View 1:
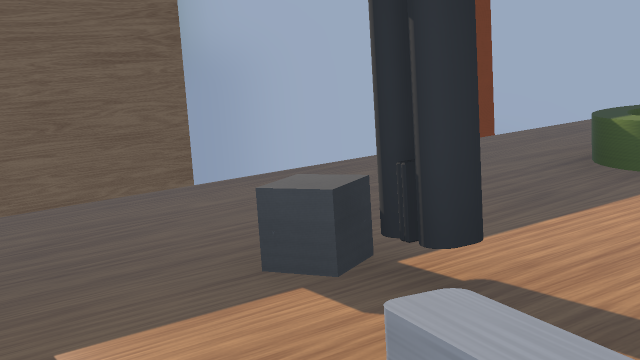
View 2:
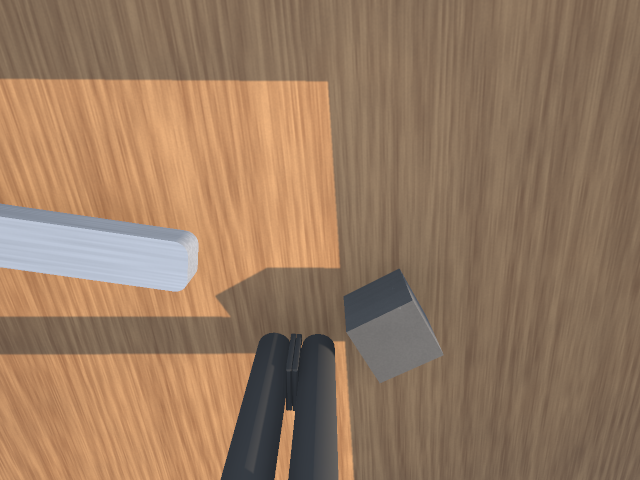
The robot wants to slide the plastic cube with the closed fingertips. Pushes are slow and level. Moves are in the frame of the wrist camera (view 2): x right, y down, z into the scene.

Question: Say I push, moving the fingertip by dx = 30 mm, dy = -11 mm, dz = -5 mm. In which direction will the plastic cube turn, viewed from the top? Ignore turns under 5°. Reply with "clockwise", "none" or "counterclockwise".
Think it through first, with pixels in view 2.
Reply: The push goes from (296, 352) to (372, 327).
In view 2, it goes mostly right.
The center of mass is at (390, 323).
The push's line passes through the center of mass.
Pushing right, through the center of mass, slides it with almost no turn.
Answer: none
